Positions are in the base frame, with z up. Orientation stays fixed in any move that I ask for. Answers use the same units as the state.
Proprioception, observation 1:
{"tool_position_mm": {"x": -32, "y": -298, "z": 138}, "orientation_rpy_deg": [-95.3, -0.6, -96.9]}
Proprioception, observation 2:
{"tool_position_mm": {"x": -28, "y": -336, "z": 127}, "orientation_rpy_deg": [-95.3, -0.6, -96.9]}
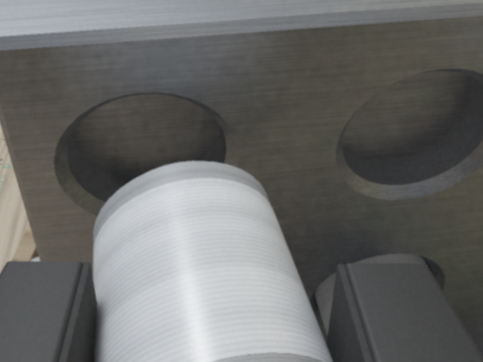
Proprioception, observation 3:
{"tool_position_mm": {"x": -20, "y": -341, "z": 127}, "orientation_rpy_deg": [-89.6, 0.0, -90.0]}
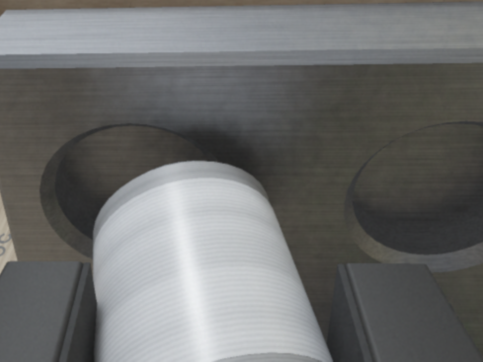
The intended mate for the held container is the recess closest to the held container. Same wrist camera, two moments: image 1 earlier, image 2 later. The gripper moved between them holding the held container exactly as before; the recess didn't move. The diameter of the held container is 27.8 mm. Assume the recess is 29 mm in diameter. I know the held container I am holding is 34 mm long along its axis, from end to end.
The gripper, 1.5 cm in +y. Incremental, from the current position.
{"x": 0, "y": 15, "z": 0}
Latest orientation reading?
[-89.6, 0.0, -90.0]
